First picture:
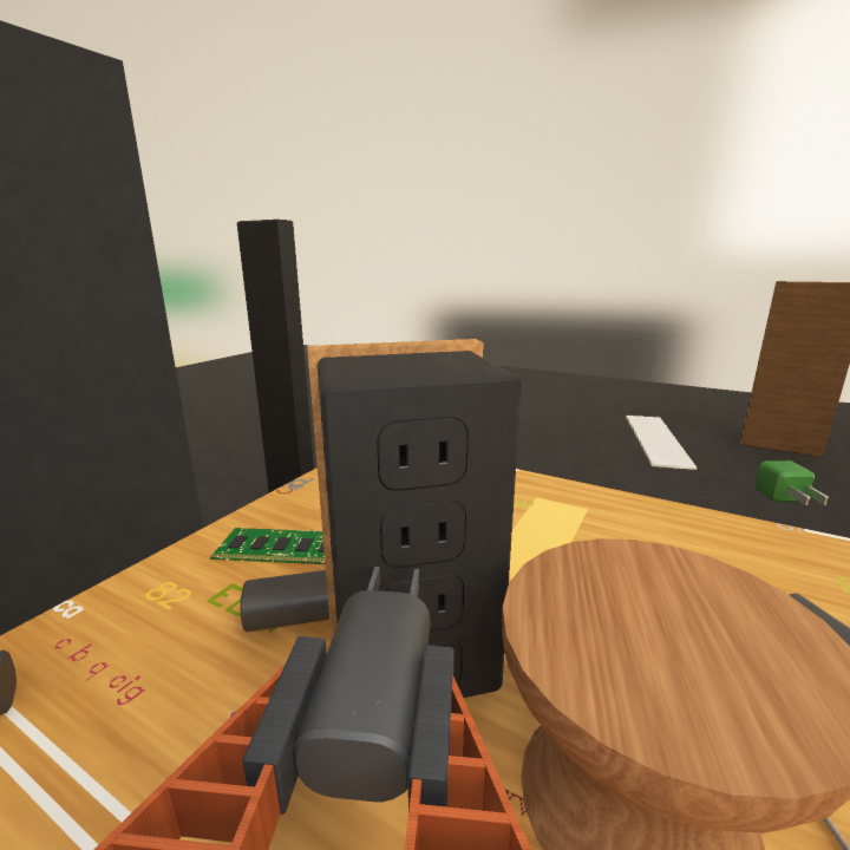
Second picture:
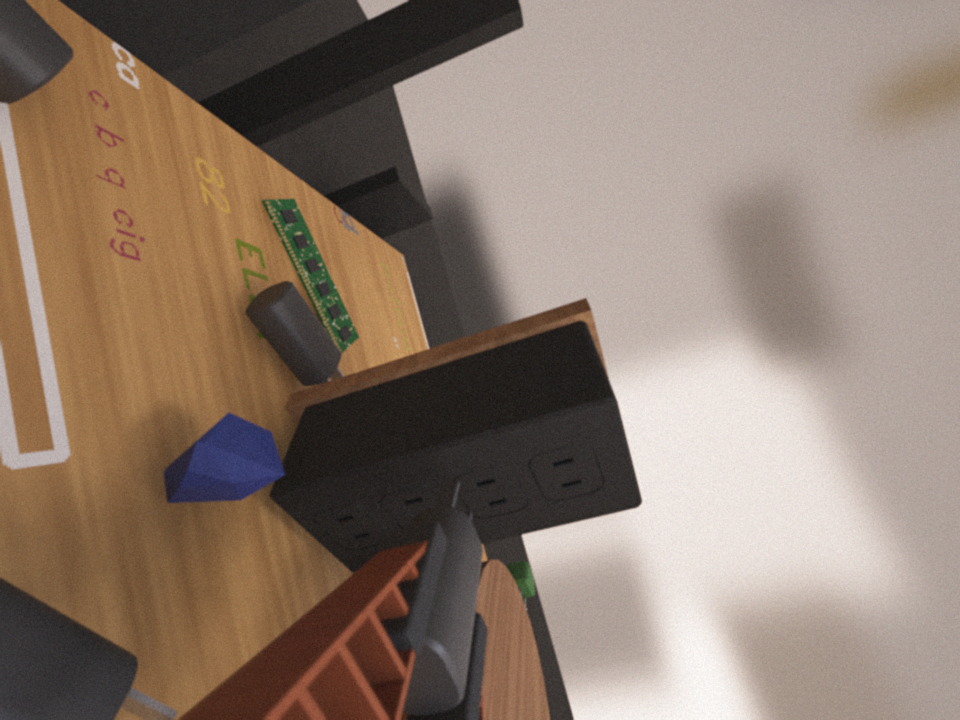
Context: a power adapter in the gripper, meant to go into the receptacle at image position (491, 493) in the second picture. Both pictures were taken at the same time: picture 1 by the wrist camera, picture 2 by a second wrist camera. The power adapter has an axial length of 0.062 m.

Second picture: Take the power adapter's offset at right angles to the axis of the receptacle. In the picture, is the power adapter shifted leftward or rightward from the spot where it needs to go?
It's shifted leftward.
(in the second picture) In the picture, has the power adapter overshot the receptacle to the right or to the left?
It has overshot to the left.
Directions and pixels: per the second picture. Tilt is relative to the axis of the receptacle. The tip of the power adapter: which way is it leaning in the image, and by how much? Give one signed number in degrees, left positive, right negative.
-7°
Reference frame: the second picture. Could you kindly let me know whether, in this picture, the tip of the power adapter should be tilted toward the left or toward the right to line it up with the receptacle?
The tip should be tilted toward the left.
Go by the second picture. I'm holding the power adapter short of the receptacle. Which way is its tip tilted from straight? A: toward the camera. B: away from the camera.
B
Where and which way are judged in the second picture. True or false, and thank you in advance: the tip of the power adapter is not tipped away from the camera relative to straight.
False
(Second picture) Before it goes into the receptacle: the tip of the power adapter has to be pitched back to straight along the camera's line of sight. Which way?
Toward the lens
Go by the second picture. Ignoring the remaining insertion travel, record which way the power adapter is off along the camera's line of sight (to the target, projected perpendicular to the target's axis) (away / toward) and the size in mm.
Toward, 7 mm
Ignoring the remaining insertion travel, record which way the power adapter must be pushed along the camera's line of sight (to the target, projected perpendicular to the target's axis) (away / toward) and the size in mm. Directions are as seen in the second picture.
Away, 7 mm
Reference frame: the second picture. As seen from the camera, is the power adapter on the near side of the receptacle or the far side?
near
